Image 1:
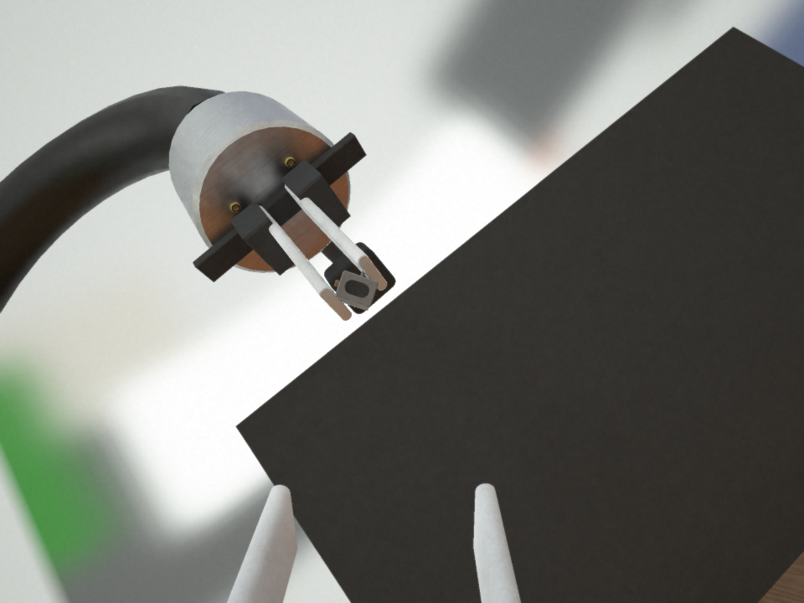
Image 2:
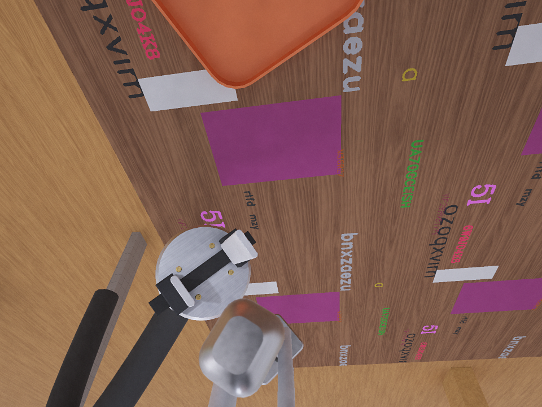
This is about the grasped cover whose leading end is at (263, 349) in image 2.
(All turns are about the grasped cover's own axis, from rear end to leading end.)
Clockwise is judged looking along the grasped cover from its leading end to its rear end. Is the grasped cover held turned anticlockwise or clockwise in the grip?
Anticlockwise
